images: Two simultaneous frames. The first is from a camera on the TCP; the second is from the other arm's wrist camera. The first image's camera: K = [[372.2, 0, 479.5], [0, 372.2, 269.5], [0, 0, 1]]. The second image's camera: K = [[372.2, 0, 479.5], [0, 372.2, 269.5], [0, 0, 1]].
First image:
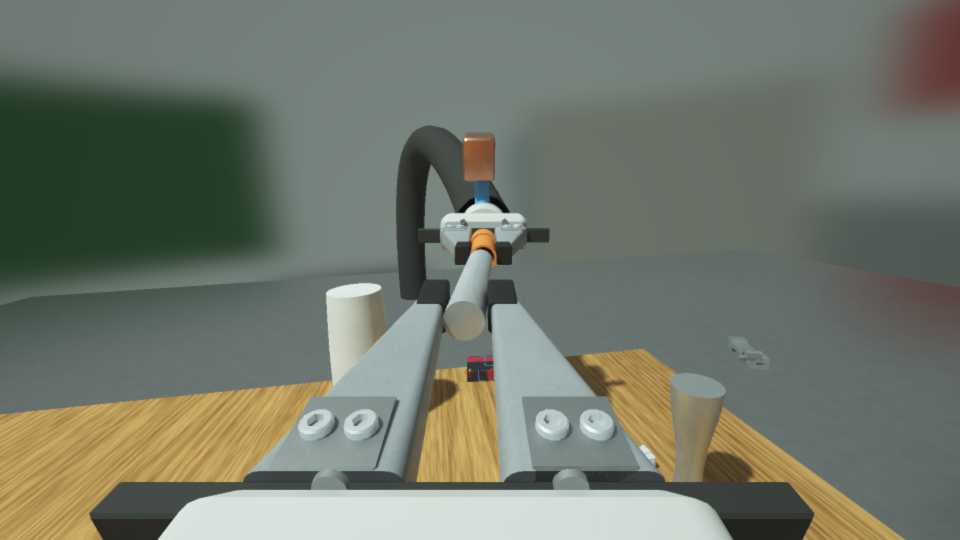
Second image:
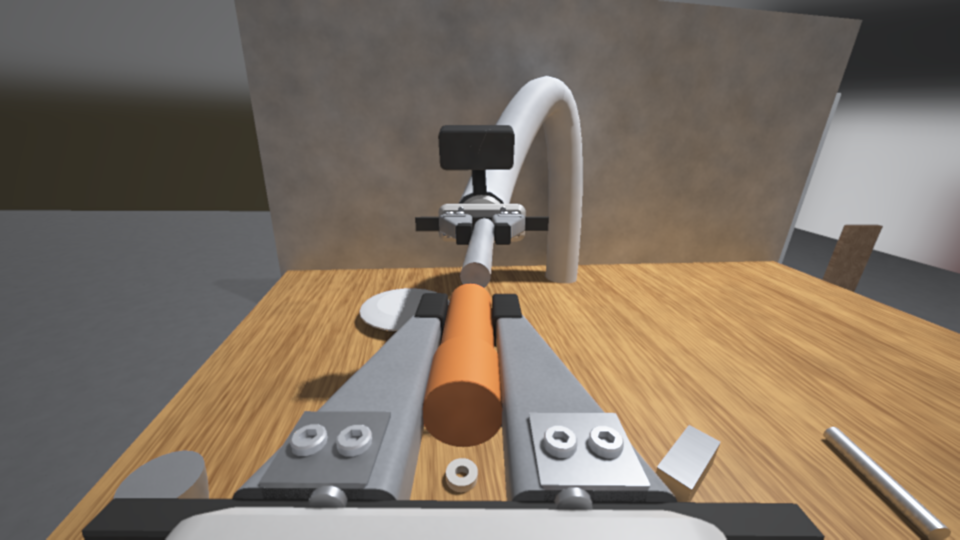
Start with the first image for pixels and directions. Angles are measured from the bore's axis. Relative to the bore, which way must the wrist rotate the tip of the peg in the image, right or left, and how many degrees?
Left, 3 degrees
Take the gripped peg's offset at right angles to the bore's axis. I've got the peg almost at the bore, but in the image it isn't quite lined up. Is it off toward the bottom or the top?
top
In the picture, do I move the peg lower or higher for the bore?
Move it lower in the picture.
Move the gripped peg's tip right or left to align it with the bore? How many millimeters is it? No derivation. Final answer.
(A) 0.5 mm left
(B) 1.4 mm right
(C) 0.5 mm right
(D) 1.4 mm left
B
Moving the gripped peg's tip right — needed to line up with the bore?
yes
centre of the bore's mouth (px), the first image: (483, 258)
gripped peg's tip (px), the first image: (480, 261)
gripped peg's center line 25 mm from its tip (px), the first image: (477, 273)
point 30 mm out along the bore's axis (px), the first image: (483, 270)
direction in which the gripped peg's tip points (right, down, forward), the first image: [0.06, -0.23, 0.97]
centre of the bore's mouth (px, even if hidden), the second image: (470, 303)
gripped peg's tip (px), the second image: (475, 276)
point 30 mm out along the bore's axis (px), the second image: (472, 275)
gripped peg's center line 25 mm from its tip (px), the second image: (478, 258)
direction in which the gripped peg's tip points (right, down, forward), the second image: [-0.06, 0.34, -0.94]
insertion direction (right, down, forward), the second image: [-0.01, 0.34, -0.94]
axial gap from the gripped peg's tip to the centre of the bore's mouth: 21.6 mm
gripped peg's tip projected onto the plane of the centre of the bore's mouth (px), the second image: (474, 297)
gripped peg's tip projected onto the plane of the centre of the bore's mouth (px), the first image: (480, 253)
